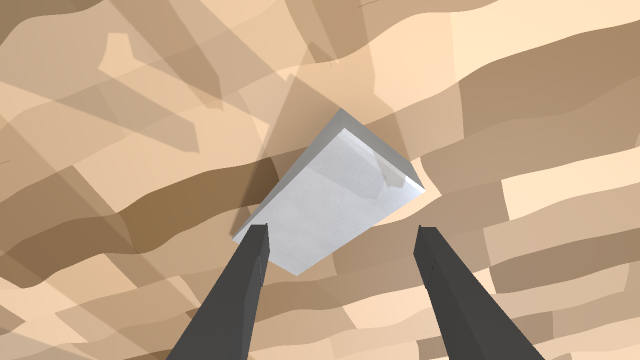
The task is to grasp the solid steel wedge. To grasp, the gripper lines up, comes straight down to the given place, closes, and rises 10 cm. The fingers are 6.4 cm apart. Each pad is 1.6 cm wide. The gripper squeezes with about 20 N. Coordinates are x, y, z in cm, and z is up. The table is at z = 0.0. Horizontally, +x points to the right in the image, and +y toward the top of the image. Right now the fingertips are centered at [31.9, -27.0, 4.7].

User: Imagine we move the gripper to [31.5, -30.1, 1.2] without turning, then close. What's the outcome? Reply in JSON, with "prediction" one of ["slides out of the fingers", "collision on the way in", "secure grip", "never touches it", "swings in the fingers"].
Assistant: {"prediction": "slides out of the fingers"}

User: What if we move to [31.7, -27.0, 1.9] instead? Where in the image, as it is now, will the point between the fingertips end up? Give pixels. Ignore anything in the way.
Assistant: [335, 201]

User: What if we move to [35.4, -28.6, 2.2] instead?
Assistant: [404, 231]
